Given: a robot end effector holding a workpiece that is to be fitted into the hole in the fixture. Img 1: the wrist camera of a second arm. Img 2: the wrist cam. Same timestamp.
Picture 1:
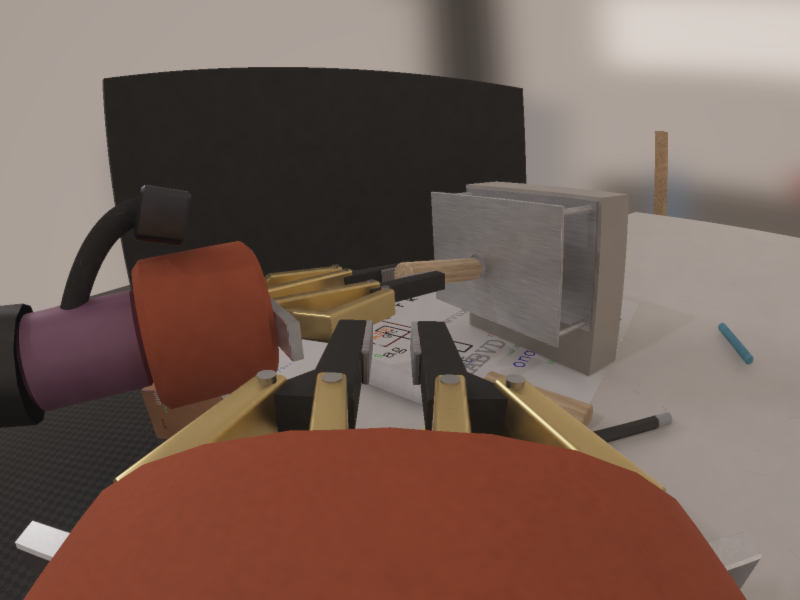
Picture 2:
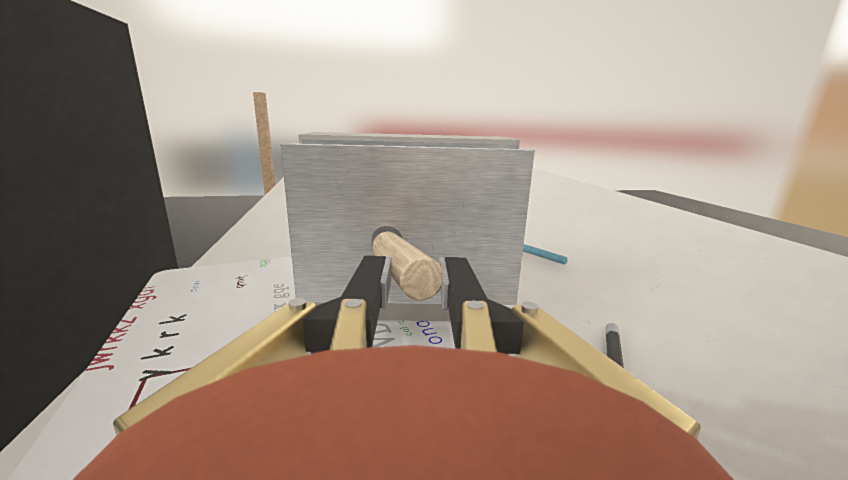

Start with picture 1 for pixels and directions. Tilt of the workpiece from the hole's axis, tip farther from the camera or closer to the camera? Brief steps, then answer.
If it were straight, the workpiece would be seen about 51° from end-on
It's seen about 35° from end-on
Its rear end leans 51 - 35 = 16° closer to the camera, so its tip points farther from the camera
Answer: Farther
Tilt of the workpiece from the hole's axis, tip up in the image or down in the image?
Down
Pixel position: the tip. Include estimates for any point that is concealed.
(473, 269)
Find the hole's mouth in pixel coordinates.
(477, 266)
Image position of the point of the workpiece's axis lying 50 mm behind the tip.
(429, 273)
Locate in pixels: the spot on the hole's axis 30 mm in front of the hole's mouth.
(445, 274)
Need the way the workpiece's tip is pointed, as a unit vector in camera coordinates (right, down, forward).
[0.68, -0.11, 0.72]
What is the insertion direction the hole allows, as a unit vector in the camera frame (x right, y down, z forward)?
[0.84, -0.23, 0.49]
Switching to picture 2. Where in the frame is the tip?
(387, 245)
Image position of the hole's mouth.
(386, 241)
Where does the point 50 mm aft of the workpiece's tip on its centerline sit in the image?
(407, 264)
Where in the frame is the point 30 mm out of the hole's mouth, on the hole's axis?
(382, 261)
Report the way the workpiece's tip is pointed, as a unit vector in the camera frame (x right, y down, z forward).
[-0.26, -0.14, 0.95]
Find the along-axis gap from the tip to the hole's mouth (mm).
4.2 mm
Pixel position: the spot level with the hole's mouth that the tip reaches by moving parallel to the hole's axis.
(387, 243)
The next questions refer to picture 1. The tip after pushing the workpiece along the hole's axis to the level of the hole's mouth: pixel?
(477, 267)
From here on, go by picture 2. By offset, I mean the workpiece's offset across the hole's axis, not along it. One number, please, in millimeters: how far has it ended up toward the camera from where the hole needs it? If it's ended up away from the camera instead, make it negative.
-1.2 mm
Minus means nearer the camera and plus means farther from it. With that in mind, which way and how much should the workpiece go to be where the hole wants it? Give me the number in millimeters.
-1.2 mm
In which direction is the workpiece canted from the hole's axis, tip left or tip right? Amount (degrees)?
Left, 11 degrees
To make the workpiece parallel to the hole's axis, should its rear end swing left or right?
Left
